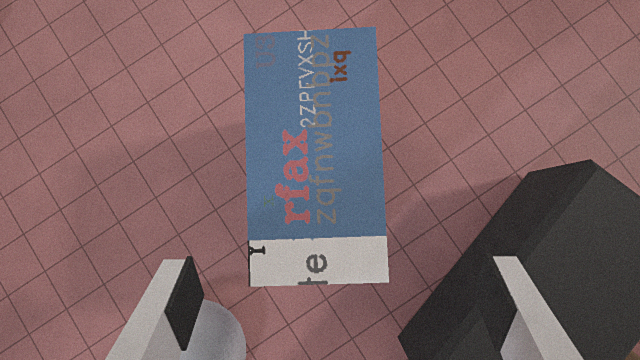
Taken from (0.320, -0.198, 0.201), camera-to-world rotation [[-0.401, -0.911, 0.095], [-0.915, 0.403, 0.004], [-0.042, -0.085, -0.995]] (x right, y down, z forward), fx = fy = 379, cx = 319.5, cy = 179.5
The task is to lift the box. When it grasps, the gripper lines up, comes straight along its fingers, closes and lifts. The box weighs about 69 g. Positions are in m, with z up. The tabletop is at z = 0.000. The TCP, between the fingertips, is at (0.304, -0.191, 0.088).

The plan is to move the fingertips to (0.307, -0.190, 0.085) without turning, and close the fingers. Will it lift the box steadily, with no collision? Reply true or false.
true
